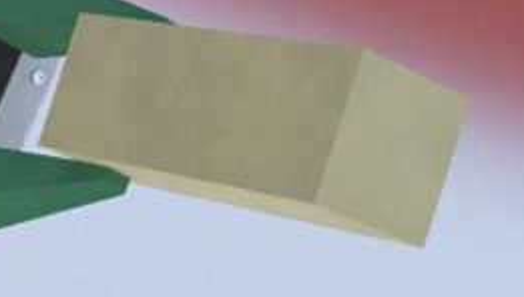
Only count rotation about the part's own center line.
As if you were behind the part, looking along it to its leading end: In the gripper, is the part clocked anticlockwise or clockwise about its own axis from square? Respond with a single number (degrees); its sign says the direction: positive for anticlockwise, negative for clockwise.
-7

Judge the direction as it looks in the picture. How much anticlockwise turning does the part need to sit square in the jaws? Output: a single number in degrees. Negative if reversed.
-7

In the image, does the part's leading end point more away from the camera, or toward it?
Toward

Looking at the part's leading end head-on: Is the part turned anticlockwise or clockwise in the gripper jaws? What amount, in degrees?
Anticlockwise, 7 degrees
